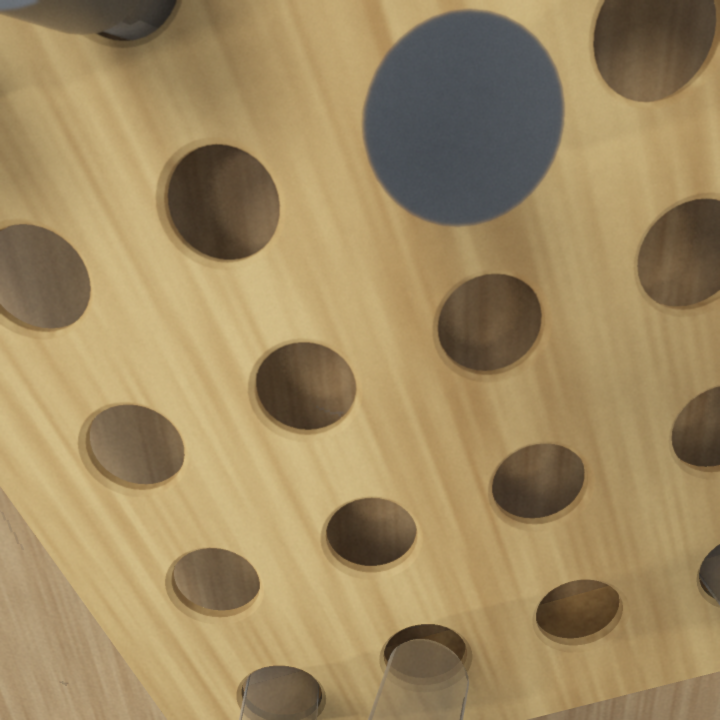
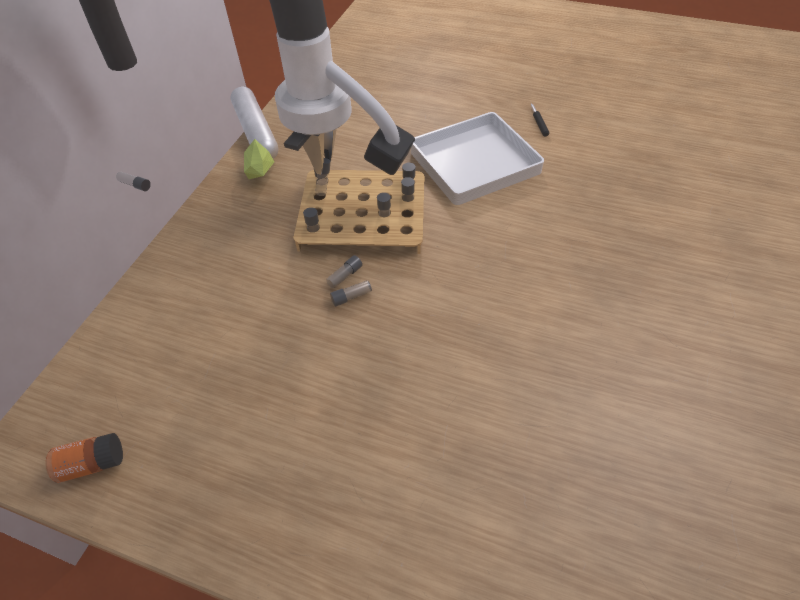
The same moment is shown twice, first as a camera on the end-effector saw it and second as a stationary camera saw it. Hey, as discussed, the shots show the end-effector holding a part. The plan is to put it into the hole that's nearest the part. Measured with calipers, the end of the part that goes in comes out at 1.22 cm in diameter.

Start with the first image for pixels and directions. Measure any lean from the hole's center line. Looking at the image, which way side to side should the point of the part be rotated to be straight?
Left
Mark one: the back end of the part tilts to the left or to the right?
left
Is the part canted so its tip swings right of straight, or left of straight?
Right
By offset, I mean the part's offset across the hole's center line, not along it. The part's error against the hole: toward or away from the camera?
Toward
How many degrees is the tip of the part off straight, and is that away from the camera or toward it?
7°, away from the camera
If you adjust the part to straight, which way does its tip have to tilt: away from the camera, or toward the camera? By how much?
Toward the camera, 7 degrees
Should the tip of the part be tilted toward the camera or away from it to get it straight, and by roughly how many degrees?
Toward the camera, 7°
